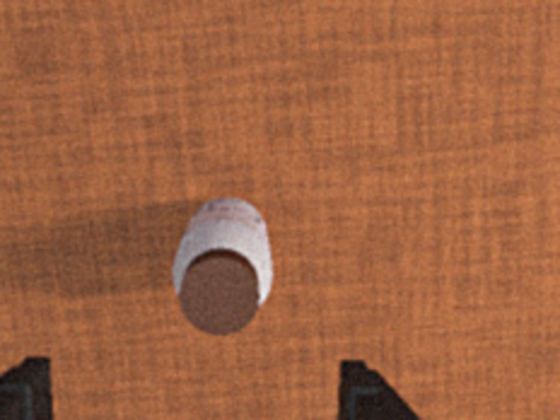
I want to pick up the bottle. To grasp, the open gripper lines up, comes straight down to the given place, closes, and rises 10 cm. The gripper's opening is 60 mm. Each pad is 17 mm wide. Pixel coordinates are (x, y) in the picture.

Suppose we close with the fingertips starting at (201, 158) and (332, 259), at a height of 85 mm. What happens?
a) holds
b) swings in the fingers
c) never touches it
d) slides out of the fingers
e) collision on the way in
c
